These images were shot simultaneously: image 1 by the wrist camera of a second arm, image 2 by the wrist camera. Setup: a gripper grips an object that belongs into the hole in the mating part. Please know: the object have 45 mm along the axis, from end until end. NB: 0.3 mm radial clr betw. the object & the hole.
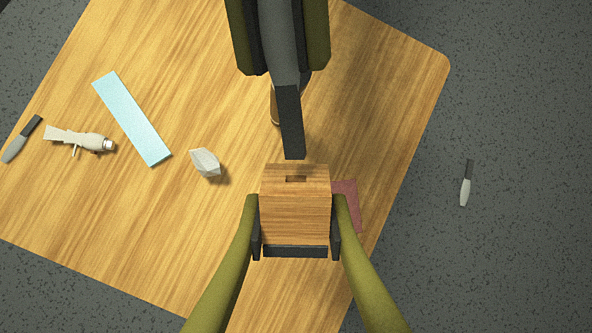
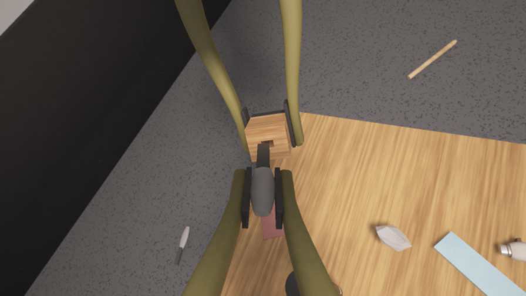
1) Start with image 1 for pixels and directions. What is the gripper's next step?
Swing the object's tail end 7° right and 3° to the near side, pivoting on its tip. Roll it 10° counterclockwise, as seen from its tail end. Shift the object 0.003 m to the far side. Then push it straight in.
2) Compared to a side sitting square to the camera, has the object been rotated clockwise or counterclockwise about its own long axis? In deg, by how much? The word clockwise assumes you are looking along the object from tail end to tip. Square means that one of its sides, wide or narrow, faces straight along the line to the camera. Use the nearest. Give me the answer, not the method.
Clockwise, 15°
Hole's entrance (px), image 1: x=295, y=178
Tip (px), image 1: x=296, y=157
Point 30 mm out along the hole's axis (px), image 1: x=295, y=74
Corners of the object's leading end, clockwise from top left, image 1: x=287, y=154, x=306, y=154, x=304, y=159, x=285, y=160
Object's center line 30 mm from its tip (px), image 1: x=280, y=37
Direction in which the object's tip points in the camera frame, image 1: [0.12, 0.88, 0.46]
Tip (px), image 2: x=263, y=146
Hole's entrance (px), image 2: x=267, y=144
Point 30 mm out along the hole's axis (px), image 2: x=258, y=177
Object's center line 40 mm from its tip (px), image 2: x=262, y=204
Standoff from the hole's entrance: 0.009 m
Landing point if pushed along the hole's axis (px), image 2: x=266, y=138
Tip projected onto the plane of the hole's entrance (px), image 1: x=296, y=184
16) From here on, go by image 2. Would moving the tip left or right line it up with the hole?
Right
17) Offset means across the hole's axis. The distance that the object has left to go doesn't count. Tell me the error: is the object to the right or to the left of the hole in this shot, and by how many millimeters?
To the left, 1 millimeter
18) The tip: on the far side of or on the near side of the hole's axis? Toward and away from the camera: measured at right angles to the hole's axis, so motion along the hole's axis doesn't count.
Near side
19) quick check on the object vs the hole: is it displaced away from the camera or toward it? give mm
toward the camera, 3 mm
